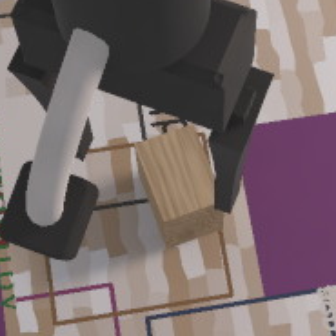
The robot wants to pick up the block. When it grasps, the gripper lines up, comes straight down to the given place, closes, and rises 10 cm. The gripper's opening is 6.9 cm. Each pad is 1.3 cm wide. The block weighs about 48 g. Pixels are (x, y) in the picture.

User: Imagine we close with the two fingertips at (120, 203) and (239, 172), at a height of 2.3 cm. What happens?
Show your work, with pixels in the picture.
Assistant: Way in: clear.
The fingers overlap it by 2.6 cm from their tips.
Width at the pads: 3.5 cm
Once gripped, the pads press on it about 5° from head-on.
Weight: about 48 g
Center of mass: (179, 187), 0.1 cm horizontally from the middle of where it's gripped
The pads can hold that.
Answer: It's held firmly, and lifts cleanly.
